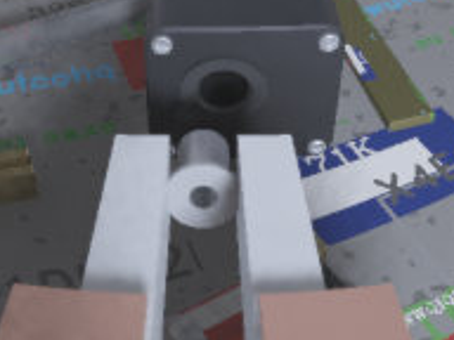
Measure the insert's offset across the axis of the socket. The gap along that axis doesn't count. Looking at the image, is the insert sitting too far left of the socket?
Yes

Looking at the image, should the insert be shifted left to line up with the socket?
No

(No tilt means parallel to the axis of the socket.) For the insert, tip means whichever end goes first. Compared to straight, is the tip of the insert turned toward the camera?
No

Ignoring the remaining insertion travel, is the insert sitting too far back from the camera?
No.

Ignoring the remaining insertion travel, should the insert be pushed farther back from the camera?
Yes.
